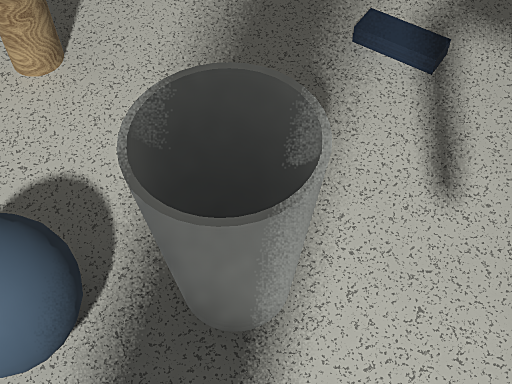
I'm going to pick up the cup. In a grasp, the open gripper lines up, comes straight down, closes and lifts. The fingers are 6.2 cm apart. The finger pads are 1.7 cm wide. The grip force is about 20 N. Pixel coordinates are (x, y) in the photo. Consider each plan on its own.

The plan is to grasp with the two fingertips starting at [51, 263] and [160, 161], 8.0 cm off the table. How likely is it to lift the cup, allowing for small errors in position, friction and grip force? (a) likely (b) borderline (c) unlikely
c

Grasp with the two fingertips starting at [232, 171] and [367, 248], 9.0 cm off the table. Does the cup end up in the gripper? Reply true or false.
true

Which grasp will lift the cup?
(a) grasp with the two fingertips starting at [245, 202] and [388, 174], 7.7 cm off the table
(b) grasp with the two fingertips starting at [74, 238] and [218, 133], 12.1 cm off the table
(a)

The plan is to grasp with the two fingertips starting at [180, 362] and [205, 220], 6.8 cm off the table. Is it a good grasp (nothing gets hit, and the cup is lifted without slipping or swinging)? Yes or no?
Yes

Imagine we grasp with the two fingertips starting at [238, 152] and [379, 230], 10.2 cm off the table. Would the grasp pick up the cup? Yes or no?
Yes

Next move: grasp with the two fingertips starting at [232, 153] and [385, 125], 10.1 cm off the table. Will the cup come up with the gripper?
Yes
